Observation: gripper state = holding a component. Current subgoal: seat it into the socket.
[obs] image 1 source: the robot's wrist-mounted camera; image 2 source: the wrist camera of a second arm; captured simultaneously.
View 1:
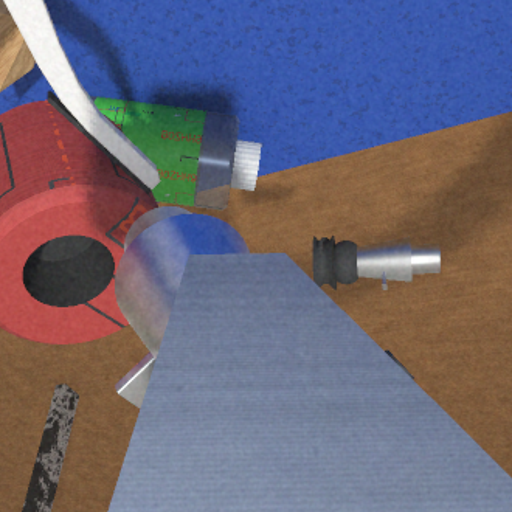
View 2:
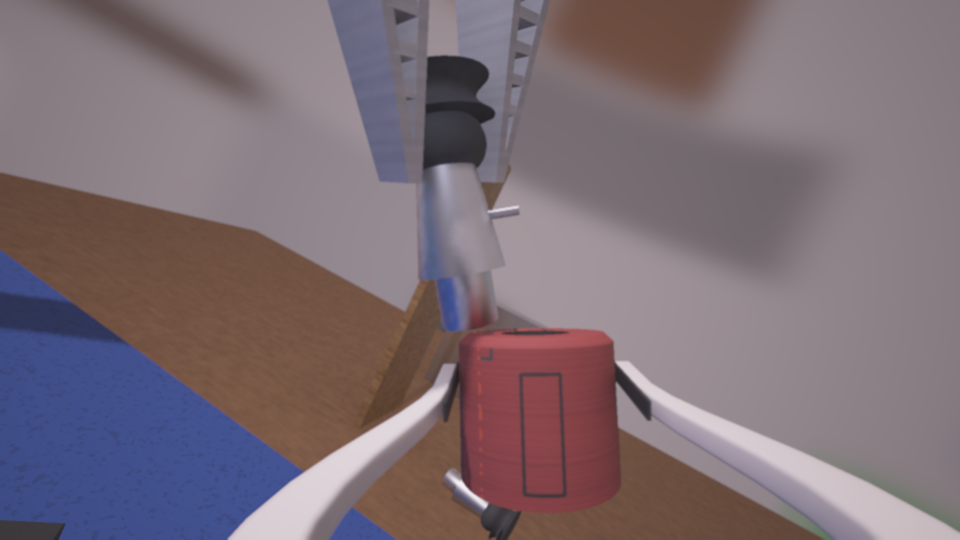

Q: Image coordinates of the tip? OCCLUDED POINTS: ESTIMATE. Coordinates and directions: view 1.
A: [164, 243]
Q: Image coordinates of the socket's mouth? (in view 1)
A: [69, 272]
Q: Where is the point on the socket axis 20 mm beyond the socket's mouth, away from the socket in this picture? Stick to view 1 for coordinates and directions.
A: [87, 342]
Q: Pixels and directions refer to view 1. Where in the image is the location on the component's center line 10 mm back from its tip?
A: [177, 266]
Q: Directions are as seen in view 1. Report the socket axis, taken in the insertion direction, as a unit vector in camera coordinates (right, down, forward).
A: [-0.28, -0.64, 0.72]
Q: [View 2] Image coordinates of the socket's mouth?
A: [534, 332]
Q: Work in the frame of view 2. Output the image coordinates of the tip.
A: [470, 323]
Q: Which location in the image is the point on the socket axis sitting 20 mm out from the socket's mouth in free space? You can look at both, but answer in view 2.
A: [531, 258]
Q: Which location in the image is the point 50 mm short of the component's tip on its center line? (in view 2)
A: [442, 151]
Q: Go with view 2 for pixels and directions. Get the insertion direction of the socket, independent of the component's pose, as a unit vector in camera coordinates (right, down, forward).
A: [0.02, 1.00, -0.09]
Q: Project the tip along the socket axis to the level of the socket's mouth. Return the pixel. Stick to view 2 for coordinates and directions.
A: [471, 331]
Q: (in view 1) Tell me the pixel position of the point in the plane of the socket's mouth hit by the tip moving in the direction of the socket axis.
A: [161, 236]
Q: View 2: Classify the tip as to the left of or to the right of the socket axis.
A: Left
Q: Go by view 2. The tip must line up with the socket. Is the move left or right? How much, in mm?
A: Right, 18 mm
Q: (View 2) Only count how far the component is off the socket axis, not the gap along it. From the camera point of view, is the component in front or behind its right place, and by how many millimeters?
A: Behind, 8 mm
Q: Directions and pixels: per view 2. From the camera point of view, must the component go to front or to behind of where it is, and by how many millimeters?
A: To front, 8 mm
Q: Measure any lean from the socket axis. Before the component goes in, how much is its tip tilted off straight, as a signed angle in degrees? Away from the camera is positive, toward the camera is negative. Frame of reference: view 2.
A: +10°
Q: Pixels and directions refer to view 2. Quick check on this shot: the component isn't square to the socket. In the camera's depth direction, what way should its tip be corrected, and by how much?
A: Toward the camera, 10°
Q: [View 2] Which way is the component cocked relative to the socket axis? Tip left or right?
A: Right
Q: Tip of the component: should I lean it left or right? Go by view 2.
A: Left.
